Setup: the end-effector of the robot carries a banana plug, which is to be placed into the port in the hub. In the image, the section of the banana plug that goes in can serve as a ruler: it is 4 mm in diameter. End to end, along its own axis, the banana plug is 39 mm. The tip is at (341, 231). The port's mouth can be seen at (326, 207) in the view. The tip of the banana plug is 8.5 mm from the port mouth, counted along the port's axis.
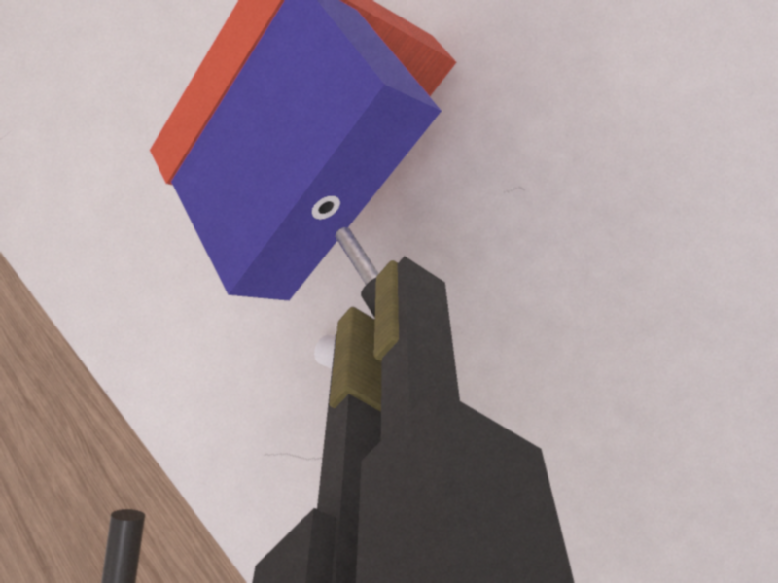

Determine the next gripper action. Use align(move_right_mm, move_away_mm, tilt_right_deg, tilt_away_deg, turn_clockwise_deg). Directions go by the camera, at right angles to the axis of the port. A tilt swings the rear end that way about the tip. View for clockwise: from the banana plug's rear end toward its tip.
align(0.0, 0.0, 0, 0, 0)
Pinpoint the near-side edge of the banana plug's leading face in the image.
(339, 228)
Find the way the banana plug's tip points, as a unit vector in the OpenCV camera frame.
[-0.48, -0.73, 0.48]
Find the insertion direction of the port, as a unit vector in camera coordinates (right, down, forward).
[-0.48, -0.73, 0.48]
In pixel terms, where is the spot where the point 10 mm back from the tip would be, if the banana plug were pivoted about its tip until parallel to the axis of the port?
(361, 261)
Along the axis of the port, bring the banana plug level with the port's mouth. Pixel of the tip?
(325, 207)
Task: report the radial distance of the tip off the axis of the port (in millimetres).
0
